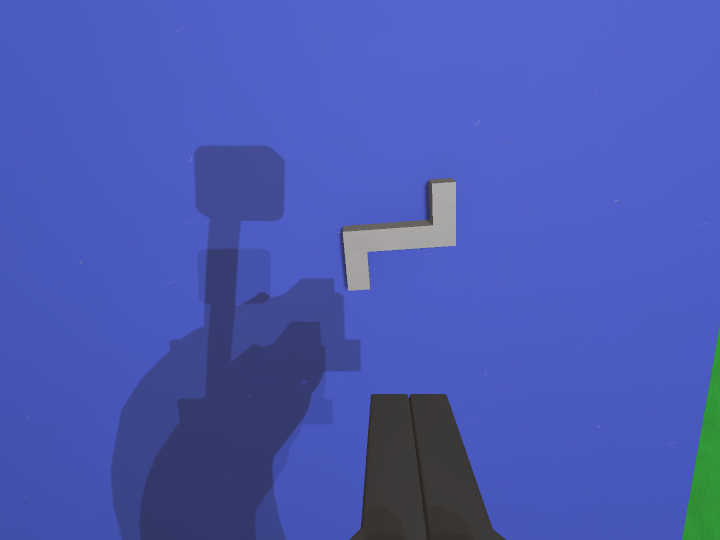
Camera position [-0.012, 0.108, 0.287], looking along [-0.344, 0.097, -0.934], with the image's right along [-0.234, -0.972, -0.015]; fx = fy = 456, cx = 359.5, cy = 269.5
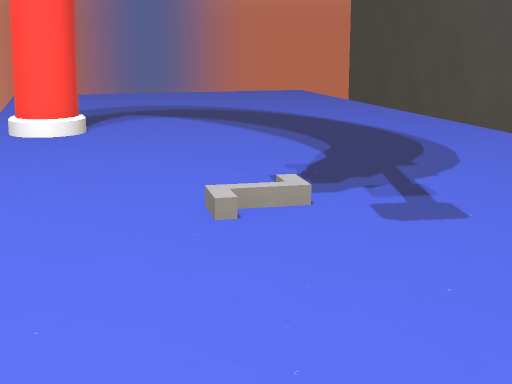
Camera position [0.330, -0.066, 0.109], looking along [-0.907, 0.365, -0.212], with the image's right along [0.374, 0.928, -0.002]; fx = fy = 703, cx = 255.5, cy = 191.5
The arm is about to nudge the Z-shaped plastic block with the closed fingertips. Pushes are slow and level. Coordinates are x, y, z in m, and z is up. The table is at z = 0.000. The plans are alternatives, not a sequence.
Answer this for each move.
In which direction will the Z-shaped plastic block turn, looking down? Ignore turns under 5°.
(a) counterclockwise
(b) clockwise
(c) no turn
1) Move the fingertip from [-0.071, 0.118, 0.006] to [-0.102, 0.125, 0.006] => a
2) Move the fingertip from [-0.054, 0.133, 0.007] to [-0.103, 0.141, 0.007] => a
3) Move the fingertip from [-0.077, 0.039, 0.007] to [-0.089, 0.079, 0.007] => c
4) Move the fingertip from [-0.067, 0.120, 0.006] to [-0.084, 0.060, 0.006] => b
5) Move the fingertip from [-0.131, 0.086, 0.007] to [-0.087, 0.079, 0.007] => a
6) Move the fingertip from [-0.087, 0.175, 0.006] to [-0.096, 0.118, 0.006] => c
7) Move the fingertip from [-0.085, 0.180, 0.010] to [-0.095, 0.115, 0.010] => c
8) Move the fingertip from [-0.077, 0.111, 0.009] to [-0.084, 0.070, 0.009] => b
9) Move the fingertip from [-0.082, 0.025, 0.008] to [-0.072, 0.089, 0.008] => a
